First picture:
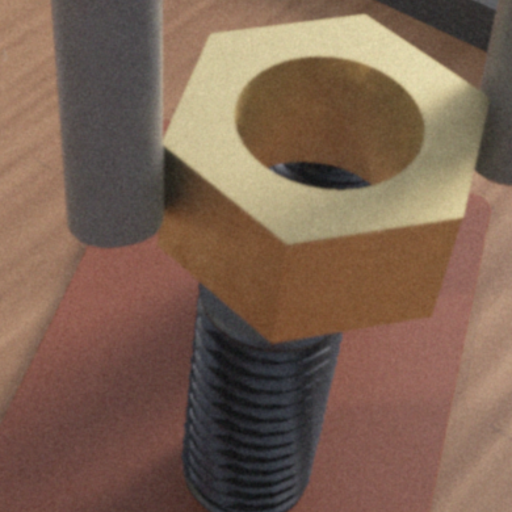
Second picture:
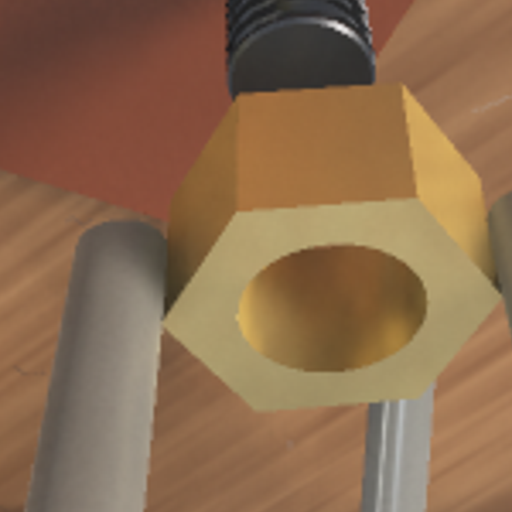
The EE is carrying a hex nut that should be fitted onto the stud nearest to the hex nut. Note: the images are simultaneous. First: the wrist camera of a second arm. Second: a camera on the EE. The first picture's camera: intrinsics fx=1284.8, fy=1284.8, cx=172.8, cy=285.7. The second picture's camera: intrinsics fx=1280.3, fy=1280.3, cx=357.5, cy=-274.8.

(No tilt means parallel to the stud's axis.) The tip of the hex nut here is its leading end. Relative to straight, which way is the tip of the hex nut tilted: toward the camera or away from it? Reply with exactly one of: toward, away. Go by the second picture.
toward

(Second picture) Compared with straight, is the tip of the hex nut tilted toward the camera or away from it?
The tip is tilted 2° toward the camera.

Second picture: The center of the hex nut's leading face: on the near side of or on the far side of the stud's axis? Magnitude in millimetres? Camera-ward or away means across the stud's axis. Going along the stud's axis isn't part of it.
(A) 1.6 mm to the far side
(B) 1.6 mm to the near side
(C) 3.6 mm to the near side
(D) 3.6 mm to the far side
D

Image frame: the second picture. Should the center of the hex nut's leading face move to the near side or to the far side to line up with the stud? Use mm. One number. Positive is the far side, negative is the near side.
-3.6
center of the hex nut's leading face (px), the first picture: (311, 224)
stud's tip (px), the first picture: (274, 288)
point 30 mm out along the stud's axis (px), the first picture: (303, 110)
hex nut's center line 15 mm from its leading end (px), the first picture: (327, 133)
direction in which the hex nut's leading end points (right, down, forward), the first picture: [-0.03, 0.62, 0.78]
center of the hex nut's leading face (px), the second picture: (325, 187)
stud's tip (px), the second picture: (301, 80)
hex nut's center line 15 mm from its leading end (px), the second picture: (332, 294)
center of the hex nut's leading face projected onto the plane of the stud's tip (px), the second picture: (317, 100)
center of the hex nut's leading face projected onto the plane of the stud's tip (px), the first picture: (295, 307)

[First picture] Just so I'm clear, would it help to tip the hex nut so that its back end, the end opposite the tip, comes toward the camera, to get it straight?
No

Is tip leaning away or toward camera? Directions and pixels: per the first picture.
away
